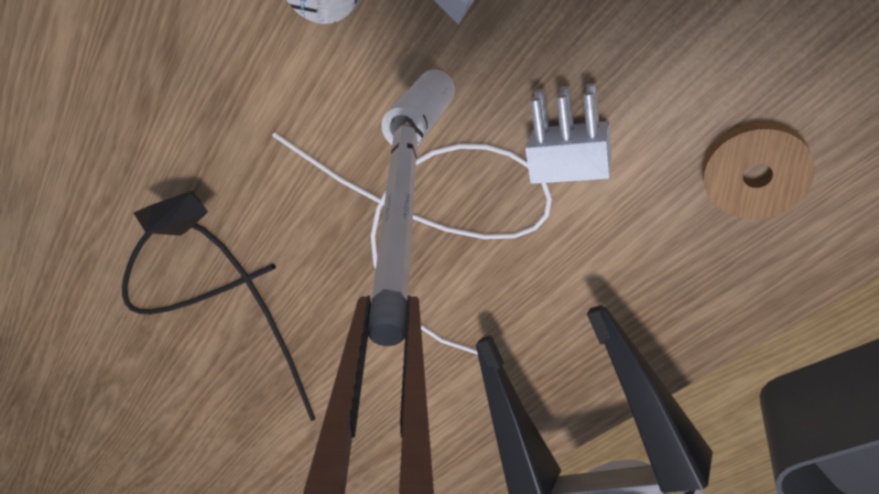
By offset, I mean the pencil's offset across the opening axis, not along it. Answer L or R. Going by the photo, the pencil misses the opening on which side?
R

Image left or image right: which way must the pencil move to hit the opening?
Image left

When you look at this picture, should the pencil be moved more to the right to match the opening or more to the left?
left

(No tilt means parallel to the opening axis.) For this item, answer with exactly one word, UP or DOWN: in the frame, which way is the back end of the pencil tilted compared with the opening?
DOWN

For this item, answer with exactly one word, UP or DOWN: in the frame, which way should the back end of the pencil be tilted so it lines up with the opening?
UP

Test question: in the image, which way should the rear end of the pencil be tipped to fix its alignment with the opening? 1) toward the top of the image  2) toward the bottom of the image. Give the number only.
1

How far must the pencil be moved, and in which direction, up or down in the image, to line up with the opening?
4 mm down

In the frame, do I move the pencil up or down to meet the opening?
down

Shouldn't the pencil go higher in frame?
No

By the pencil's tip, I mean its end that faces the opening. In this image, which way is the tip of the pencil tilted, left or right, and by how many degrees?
Left, 16 degrees

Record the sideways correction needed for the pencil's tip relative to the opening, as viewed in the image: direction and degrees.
Right, 16°
